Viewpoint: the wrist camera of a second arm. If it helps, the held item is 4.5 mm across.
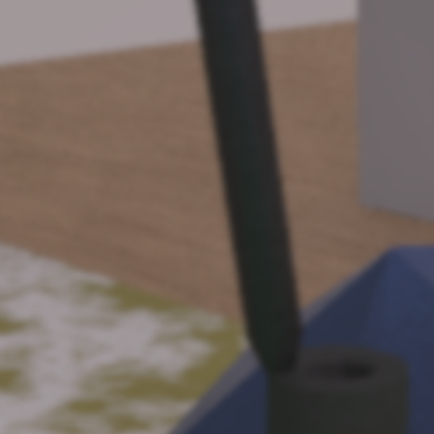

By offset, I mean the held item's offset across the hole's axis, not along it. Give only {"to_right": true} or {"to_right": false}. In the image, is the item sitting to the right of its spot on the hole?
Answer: {"to_right": false}
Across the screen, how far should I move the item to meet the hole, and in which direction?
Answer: 4.5 mm to the right
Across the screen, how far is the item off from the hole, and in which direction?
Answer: 4.5 mm to the left
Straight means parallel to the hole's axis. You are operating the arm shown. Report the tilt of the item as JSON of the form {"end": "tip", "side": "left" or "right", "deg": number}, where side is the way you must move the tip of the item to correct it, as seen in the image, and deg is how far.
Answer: {"end": "tip", "side": "left", "deg": 8.1}
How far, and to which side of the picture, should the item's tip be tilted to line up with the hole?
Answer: 8.1° to the left
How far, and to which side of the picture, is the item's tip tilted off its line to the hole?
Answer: 8.1° to the right
